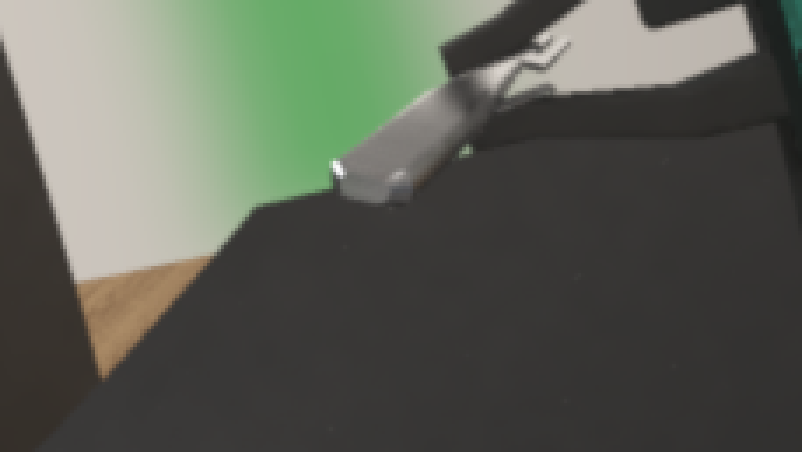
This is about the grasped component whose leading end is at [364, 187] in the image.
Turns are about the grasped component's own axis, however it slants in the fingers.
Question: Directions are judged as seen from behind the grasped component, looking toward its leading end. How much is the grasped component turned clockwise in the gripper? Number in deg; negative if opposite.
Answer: -28
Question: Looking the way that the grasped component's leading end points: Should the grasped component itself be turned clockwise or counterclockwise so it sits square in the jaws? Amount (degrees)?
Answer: 28 deg clockwise
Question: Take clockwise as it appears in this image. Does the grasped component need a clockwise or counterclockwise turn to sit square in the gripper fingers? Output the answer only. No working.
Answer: Counterclockwise
